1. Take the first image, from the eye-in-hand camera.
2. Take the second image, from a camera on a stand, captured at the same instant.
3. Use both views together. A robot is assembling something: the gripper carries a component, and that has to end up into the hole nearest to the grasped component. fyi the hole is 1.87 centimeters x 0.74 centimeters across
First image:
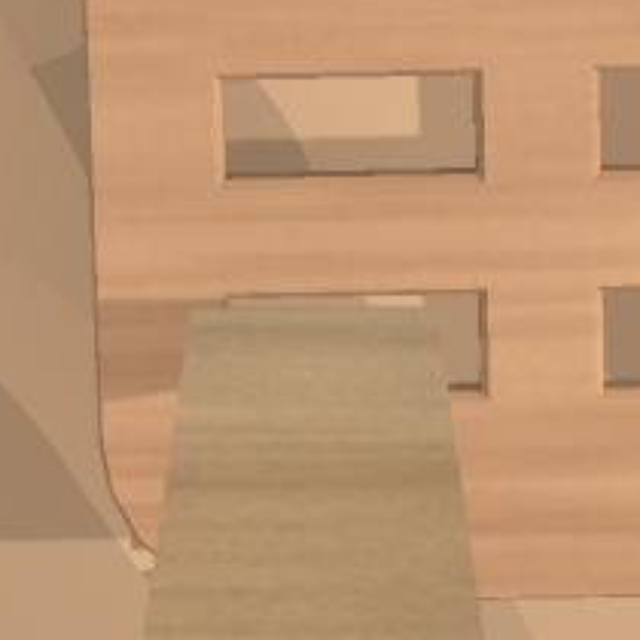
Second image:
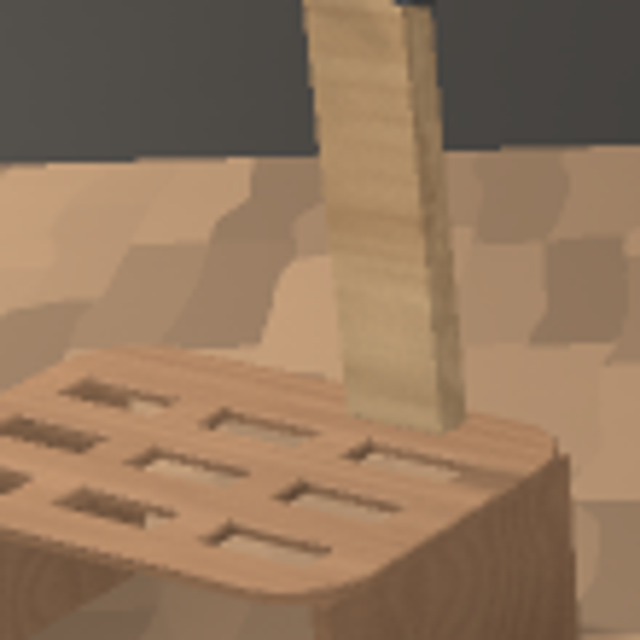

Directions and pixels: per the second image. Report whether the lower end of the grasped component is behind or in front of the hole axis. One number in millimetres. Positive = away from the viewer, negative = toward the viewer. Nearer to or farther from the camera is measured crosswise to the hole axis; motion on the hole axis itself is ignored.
-4.1
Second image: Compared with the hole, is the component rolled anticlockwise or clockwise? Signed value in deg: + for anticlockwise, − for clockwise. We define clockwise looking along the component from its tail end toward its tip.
-2
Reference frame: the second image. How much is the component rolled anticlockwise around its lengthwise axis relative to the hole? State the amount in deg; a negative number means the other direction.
-2
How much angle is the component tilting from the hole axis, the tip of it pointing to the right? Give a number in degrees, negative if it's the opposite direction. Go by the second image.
1
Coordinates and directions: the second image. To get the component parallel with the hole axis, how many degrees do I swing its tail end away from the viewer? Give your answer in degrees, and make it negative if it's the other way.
-1
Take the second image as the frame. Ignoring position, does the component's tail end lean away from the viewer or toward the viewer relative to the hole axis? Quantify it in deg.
Away, 1 degree
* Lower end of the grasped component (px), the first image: (313, 347)
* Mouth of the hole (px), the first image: (354, 347)
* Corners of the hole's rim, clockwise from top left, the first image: (227, 301), (479, 296), (481, 393), (230, 398)
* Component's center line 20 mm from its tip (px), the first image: (313, 457)
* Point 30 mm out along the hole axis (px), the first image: (353, 516)
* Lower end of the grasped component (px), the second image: (407, 419)
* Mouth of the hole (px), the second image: (407, 459)
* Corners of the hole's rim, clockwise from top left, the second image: (342, 456), (372, 439), (474, 461), (444, 479)
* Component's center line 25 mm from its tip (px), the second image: (391, 253)
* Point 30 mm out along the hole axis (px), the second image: (392, 264)
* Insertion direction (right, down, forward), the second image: [0.07, 0.86, 0.50]
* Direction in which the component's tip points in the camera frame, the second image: [0.08, 0.87, 0.49]
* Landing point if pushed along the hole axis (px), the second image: (411, 469)
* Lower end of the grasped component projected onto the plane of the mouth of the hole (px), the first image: (315, 309)
